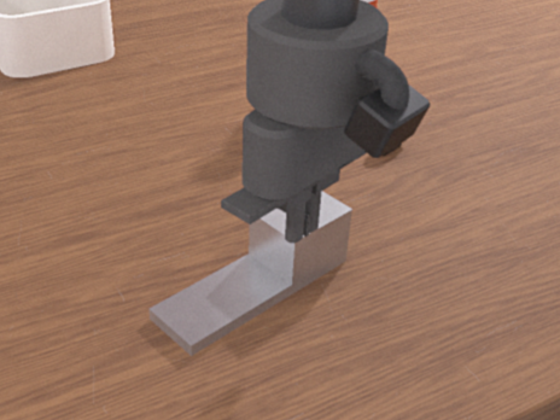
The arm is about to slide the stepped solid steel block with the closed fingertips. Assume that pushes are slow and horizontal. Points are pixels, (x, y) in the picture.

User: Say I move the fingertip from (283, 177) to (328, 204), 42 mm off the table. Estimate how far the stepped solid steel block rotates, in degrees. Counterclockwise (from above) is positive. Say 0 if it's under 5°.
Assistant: -22
